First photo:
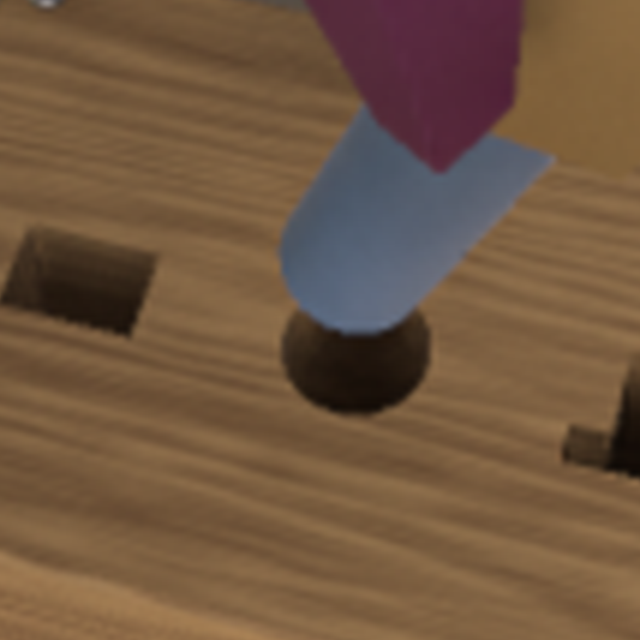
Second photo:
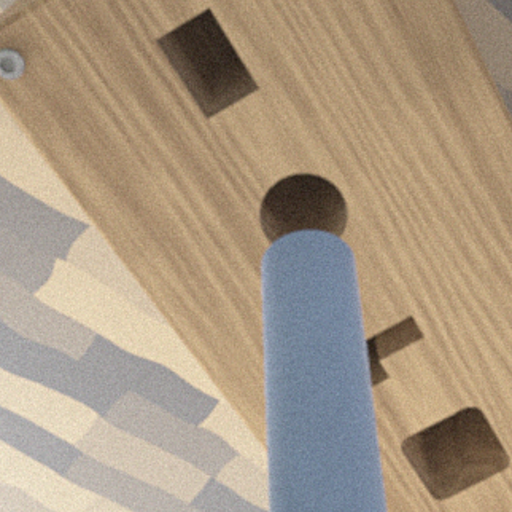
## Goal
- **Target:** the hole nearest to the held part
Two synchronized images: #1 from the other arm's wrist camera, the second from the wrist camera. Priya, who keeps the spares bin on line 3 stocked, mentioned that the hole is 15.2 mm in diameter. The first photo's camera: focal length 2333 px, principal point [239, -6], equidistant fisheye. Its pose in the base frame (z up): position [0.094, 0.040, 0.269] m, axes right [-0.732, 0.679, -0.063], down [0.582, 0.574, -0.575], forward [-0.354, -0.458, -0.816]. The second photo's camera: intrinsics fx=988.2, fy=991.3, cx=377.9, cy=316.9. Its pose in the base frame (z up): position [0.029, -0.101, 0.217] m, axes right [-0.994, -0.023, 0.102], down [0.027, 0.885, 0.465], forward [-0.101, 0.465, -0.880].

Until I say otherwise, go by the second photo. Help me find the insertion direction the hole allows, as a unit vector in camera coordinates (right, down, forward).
[-0.10, -0.46, 0.88]
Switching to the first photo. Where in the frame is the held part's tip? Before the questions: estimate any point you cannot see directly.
[351, 262]
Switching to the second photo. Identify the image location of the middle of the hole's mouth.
[303, 215]
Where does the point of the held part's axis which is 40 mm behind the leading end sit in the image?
[324, 470]
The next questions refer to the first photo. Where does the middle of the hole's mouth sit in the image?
[356, 347]
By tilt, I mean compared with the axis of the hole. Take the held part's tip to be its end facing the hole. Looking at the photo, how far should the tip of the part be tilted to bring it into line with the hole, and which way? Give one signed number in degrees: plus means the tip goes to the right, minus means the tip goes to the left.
13°
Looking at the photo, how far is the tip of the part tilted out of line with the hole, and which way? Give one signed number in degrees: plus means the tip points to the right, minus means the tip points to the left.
-13°
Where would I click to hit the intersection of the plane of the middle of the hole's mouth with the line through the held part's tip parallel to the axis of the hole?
[355, 346]
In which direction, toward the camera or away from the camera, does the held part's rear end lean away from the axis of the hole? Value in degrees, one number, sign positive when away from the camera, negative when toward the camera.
-13
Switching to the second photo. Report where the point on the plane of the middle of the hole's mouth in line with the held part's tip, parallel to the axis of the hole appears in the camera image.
[303, 214]
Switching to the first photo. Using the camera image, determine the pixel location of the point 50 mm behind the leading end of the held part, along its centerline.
[493, 83]
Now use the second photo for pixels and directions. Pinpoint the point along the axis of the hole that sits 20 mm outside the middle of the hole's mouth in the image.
[308, 264]
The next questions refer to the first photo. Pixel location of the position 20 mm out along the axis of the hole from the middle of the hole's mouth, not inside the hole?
[352, 251]
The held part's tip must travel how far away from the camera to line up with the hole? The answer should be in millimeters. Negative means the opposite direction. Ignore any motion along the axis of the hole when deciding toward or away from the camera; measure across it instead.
-0.1
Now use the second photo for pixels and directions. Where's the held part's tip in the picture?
[307, 257]
